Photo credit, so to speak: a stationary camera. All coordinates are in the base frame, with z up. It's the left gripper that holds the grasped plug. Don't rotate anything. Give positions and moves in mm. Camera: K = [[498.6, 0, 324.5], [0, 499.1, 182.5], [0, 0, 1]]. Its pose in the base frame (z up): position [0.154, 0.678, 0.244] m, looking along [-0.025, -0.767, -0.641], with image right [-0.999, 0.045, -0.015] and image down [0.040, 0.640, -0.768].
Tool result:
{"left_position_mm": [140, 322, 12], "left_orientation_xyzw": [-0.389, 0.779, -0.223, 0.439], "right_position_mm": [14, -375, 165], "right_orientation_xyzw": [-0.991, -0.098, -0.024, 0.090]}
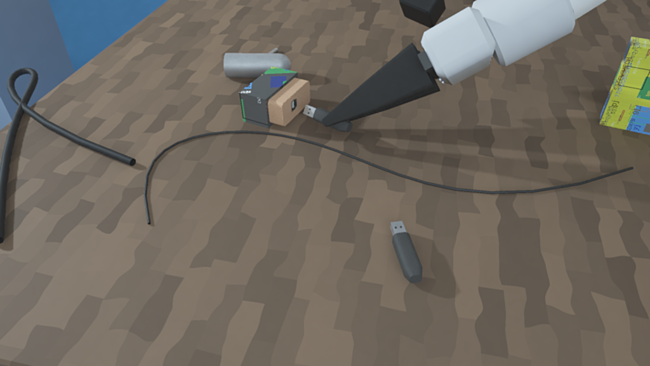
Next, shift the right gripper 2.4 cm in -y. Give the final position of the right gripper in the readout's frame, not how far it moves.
[14, -399, 165]
